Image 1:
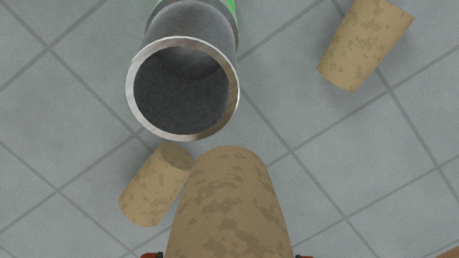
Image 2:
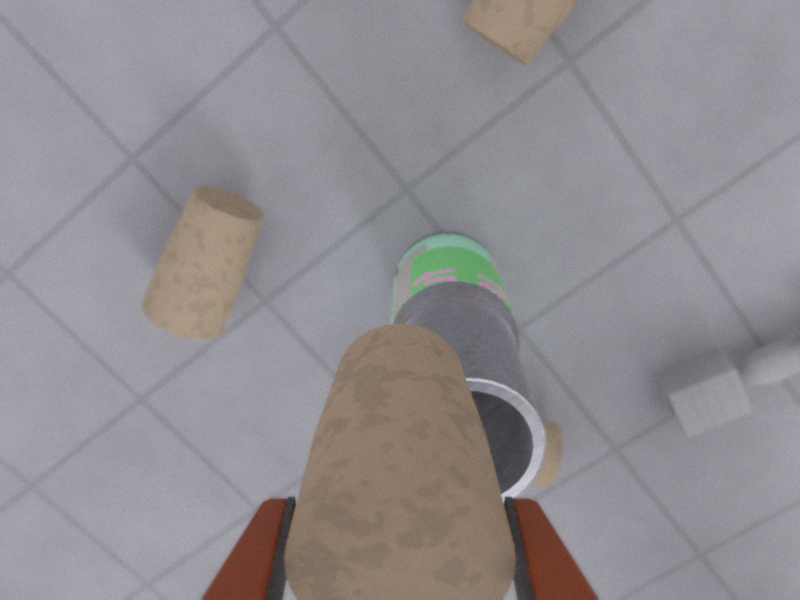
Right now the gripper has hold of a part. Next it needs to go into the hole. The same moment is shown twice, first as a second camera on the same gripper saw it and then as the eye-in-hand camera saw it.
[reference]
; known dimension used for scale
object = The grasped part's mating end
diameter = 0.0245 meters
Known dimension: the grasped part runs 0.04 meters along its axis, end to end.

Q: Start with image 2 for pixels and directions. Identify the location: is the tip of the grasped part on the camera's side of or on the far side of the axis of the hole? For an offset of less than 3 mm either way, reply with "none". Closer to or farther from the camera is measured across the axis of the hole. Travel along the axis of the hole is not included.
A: camera's side
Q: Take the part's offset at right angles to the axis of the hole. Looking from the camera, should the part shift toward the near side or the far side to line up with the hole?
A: Far side
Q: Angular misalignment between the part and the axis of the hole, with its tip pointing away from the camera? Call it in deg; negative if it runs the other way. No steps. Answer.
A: -4
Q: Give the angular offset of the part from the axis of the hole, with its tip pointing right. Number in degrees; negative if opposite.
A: -1
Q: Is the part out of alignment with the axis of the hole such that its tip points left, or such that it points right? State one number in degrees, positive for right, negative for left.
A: -1
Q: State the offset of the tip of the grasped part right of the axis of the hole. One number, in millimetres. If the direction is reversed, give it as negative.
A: -11
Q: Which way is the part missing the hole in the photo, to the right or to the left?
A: It's missing it to the left.
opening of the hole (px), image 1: x=182, y=92
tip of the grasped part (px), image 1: x=229, y=180
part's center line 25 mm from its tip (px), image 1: x=229, y=244
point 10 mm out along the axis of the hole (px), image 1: x=178, y=110
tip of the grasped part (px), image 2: x=400, y=379
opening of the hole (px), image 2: x=467, y=448
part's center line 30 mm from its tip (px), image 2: x=400, y=506
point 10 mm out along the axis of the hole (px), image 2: x=471, y=481
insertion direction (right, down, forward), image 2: [0.02, -0.36, 0.93]
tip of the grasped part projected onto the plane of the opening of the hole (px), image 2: x=401, y=352
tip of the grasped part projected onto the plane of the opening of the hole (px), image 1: x=228, y=159
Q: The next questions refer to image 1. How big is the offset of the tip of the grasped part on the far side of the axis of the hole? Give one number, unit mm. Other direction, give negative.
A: 20
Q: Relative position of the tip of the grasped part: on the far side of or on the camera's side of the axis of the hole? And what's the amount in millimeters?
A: far side, 20 mm
